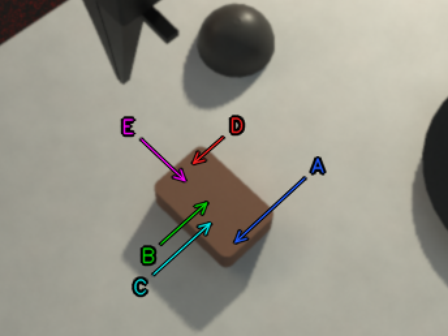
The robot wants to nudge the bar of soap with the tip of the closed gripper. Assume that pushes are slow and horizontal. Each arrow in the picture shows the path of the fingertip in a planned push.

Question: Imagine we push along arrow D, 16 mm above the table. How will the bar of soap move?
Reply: It slides, and turns counterclockwise by about 15° (seen from above).
